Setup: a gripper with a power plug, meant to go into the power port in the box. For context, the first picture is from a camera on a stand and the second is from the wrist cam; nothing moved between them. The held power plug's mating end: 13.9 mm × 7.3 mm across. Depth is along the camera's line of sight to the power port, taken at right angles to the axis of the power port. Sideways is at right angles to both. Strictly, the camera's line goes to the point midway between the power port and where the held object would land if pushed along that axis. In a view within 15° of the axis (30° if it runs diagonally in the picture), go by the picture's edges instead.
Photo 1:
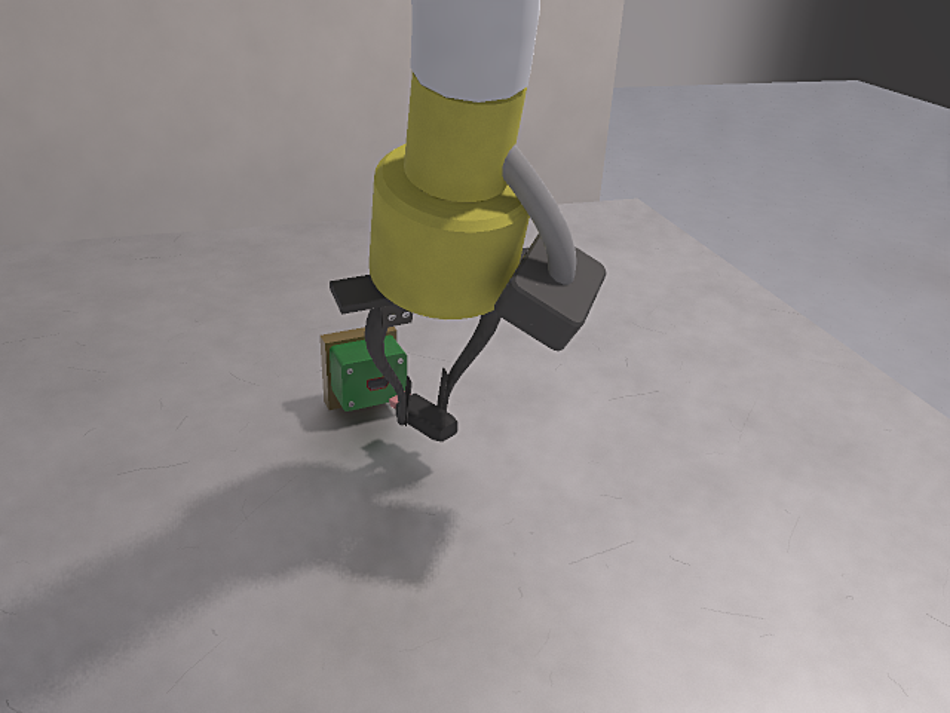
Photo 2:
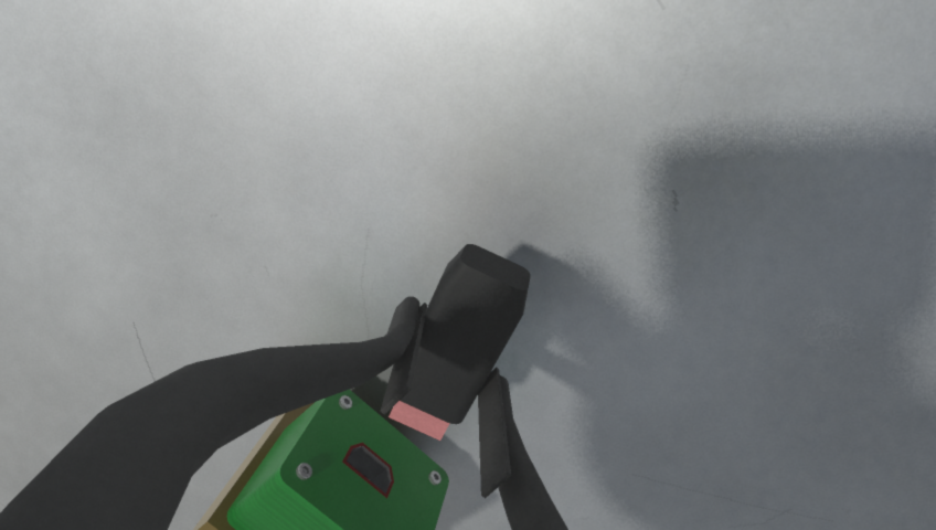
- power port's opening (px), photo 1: [378, 383]
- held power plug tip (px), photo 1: [397, 399]
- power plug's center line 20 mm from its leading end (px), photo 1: [417, 412]
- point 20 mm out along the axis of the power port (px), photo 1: [388, 398]
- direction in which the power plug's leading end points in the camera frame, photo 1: [-0.72, -0.38, 0.59]
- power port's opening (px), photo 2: [371, 467]
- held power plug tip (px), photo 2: [418, 419]
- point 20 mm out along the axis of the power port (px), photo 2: [416, 434]
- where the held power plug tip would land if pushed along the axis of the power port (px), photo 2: [357, 464]
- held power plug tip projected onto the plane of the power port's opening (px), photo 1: [383, 379]
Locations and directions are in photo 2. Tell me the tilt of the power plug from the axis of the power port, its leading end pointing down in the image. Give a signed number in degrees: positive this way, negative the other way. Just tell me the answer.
+19
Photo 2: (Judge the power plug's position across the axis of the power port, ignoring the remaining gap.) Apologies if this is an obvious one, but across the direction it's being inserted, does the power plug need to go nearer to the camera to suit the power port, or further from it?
further
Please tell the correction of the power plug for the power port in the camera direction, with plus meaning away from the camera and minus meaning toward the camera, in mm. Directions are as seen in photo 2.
+3.4 mm
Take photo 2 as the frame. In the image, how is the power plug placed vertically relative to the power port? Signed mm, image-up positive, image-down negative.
+2.7 mm
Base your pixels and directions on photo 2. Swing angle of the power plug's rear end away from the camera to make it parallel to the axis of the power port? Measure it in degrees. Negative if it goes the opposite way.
+8
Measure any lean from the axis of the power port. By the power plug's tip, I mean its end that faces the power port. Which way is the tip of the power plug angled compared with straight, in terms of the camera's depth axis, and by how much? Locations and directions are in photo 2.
Away from the camera, 8°
